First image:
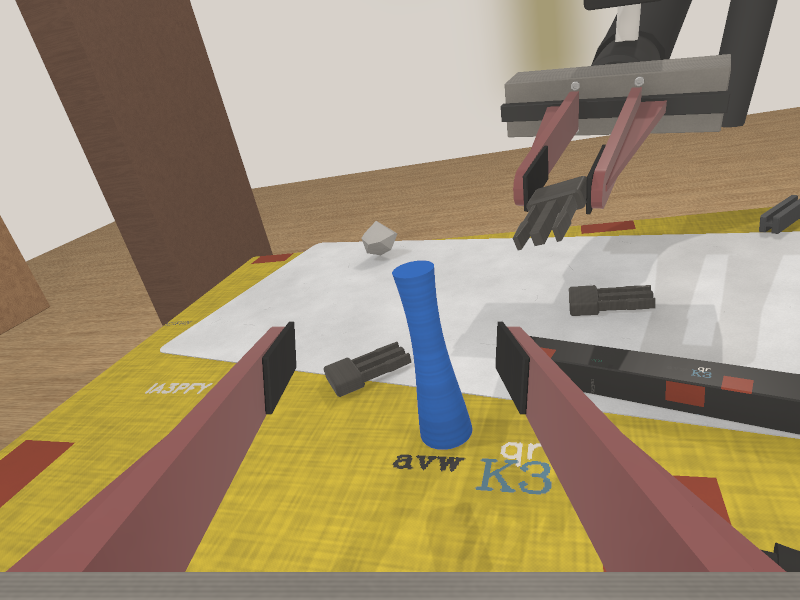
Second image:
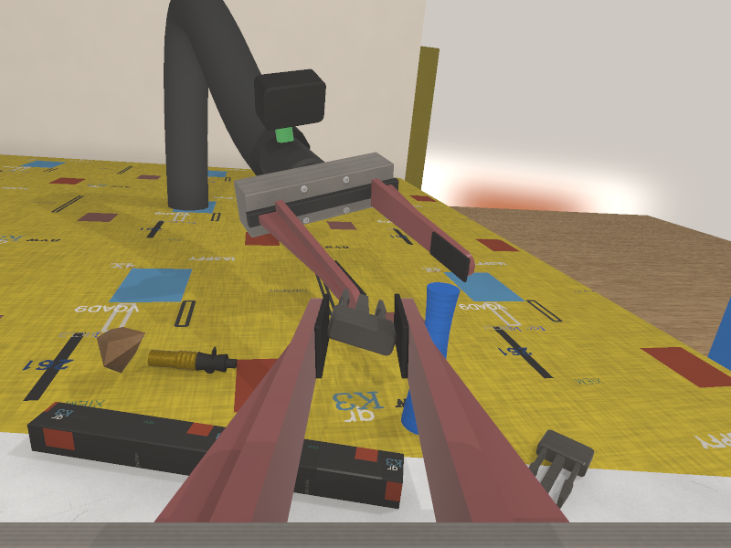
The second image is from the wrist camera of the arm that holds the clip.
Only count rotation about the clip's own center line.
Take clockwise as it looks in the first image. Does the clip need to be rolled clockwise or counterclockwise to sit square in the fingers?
clockwise
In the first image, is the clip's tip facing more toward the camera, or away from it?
toward
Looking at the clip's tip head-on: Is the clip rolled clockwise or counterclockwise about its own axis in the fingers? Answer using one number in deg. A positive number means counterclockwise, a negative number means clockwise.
18
